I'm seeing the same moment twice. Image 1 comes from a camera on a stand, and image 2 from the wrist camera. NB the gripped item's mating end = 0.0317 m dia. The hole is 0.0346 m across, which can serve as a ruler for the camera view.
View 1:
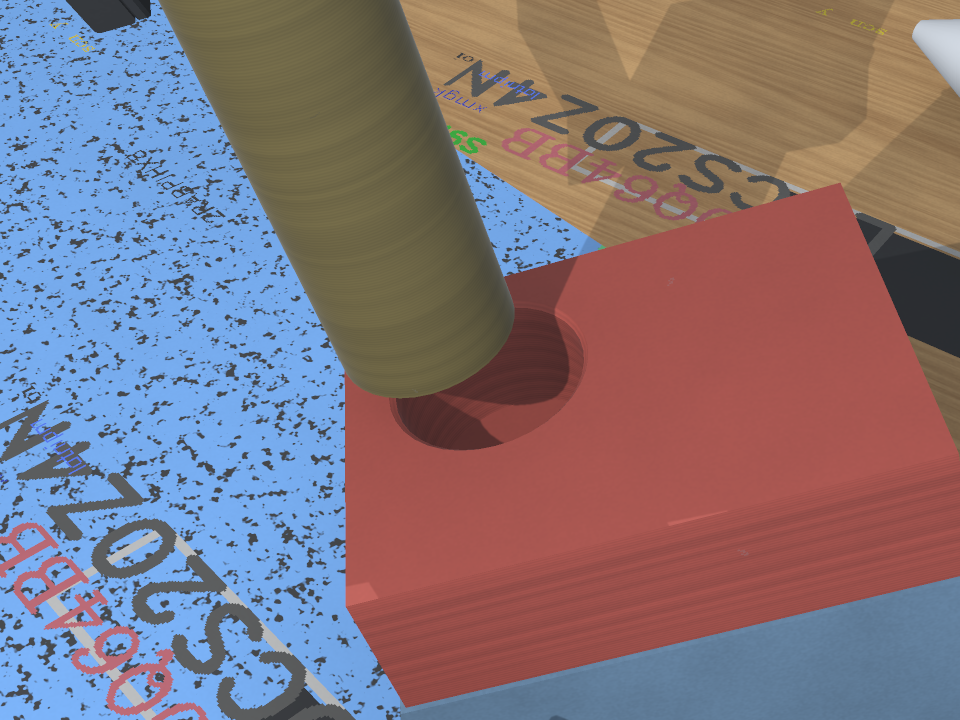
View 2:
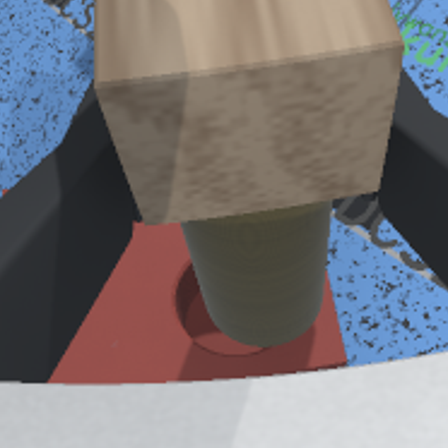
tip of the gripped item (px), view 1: (427, 331)
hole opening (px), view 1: (487, 371)
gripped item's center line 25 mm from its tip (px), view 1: (379, 222)
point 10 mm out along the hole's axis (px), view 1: (470, 331)
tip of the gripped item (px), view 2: (263, 292)
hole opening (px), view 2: (235, 297)
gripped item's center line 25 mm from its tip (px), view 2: (260, 258)
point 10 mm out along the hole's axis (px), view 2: (233, 285)
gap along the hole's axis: 9.8 mm
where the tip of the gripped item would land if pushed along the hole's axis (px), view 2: (265, 304)
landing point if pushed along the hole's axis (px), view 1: (444, 370)

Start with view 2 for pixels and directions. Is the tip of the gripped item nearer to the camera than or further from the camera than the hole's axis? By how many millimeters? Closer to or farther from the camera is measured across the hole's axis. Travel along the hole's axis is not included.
nearer, 3.3 mm

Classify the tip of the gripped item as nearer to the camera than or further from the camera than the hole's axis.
nearer

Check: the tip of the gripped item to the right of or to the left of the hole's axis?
right

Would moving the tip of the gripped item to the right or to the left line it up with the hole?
left

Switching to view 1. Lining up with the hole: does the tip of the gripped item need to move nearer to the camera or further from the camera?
nearer
